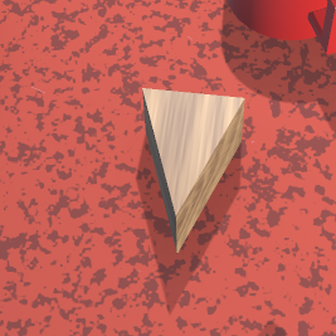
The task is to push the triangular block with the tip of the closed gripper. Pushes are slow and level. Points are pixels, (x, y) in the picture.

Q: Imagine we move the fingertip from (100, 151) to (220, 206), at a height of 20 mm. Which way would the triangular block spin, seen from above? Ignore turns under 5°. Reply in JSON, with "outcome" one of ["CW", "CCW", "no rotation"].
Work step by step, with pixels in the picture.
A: In the picture, it goes mostly right.
The center of mass is at (188, 154).
The push's line passes below the center of mass.
Pushing right, below the center of mass, turns it counterclockwise.
Answer: {"outcome": "CCW"}
